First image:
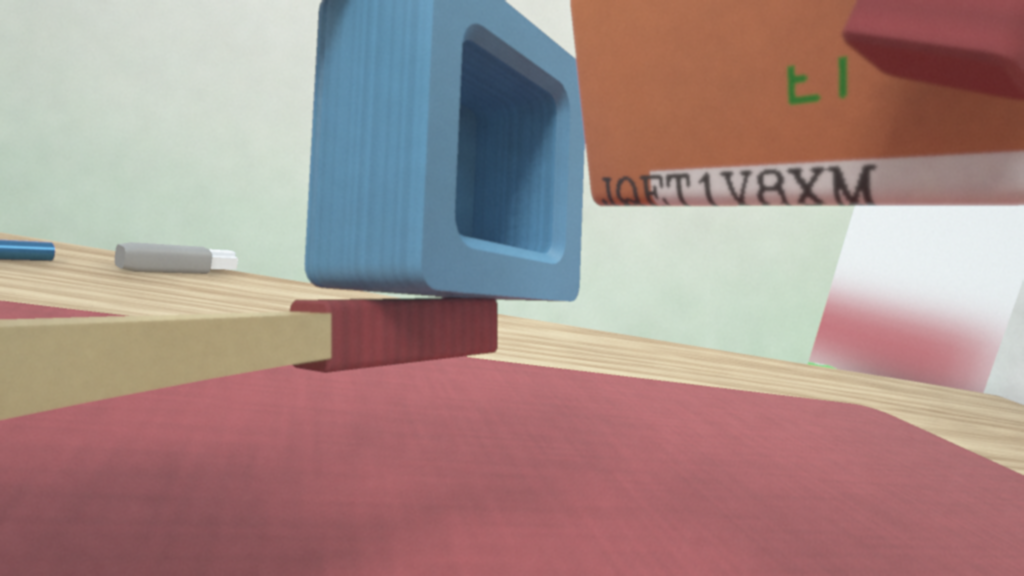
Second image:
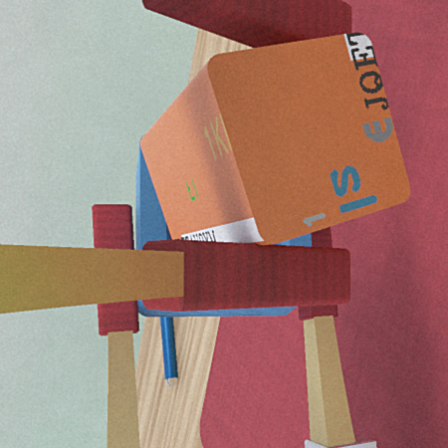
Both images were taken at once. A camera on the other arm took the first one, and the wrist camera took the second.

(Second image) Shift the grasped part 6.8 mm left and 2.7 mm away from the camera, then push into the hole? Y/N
No. That move goes the wrong way. Tilt the grasped part's rear end 12° left and 12° away from the camera, pivoting on its tip. Twist it 20° clockwise, as seen from its rear end. Move the grasped part 6.8 mm right and 2.7 mm away from the camera. Then slide it straight in.

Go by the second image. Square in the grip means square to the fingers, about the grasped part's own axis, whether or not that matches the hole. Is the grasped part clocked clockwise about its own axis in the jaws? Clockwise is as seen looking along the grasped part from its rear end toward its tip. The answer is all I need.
No
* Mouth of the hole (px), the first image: (520, 155)
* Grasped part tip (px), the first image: (646, 94)
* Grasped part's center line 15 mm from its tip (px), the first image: (735, 78)
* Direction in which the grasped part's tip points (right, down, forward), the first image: [-0.65, -0.10, 0.75]
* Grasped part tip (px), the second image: (216, 182)
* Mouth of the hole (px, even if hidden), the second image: (229, 216)
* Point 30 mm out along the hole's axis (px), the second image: (251, 174)
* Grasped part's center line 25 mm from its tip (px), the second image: (247, 168)
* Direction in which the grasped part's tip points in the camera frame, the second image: [-0.49, -0.02, 0.87]
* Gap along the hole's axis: 22.6 mm
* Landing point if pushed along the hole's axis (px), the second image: (204, 214)
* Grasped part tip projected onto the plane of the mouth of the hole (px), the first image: (523, 115)
